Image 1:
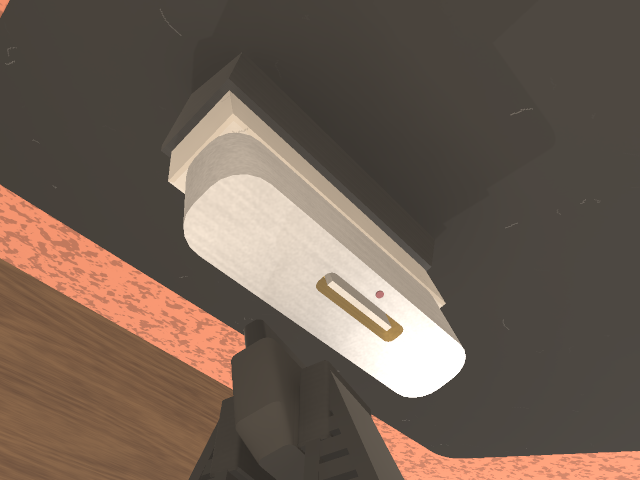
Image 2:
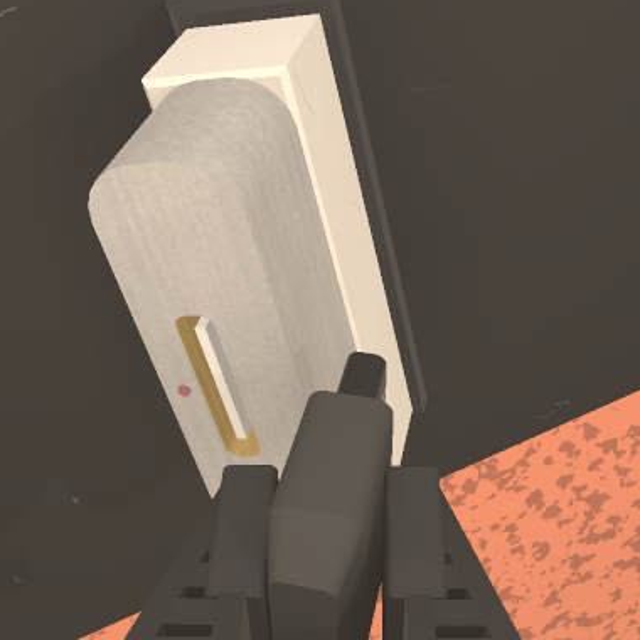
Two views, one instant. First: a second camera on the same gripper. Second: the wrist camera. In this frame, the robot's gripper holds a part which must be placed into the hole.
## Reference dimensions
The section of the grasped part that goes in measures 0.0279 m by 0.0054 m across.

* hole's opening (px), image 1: (361, 309)
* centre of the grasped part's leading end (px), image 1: (283, 356)
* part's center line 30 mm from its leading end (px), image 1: (302, 462)
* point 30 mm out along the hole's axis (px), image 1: (399, 405)
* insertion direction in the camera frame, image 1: [-0.18, -0.51, 0.84]
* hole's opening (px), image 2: (220, 390)
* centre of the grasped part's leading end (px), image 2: (366, 423)
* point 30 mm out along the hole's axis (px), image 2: (138, 565)
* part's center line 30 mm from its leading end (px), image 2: (313, 612)
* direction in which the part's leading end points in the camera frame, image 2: [0.20, -0.58, 0.79]
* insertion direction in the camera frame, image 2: [0.20, -0.58, 0.79]
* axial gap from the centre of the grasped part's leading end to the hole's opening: 1 mm
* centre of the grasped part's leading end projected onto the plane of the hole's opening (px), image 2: (368, 417)
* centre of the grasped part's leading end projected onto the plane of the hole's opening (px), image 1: (282, 353)
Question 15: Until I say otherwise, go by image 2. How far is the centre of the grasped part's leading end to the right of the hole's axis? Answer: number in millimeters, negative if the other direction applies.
+22
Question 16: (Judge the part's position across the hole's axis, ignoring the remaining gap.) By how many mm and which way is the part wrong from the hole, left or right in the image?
22 mm right
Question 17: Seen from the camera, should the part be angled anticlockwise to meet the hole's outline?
Yes
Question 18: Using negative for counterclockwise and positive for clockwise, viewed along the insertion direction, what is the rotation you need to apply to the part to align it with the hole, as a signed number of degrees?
-12°
